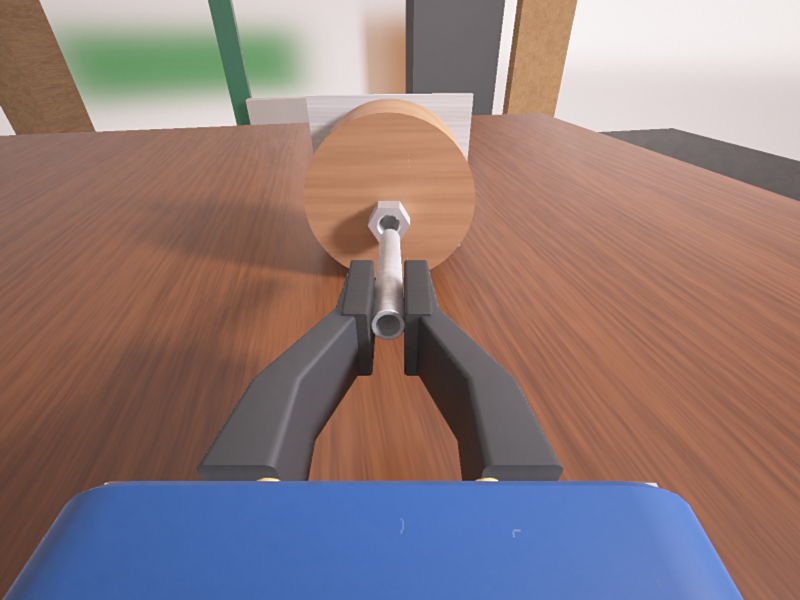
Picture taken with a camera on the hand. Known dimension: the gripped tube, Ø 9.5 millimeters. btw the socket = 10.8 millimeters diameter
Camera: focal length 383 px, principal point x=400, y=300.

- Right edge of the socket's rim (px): x=399, y=226
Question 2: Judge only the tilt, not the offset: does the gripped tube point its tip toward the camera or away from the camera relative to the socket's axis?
Away
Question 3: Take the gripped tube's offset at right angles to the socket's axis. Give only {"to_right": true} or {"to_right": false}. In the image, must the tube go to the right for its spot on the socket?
{"to_right": false}
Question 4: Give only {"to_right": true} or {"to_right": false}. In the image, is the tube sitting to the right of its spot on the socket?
{"to_right": true}
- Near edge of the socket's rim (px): x=389, y=215
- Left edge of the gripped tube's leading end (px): x=380, y=237
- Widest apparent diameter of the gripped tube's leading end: 19 px
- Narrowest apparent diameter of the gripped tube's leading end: 19 px
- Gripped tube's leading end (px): x=389, y=238
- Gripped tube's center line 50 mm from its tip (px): x=389, y=273
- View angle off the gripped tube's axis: 15 deg
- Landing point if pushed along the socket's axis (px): x=390, y=225
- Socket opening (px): x=388, y=225
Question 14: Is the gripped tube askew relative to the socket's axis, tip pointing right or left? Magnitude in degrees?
0 deg
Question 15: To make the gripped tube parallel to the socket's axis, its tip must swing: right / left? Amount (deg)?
0 deg
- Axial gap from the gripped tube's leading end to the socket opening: 15.1 mm
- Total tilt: 11 deg
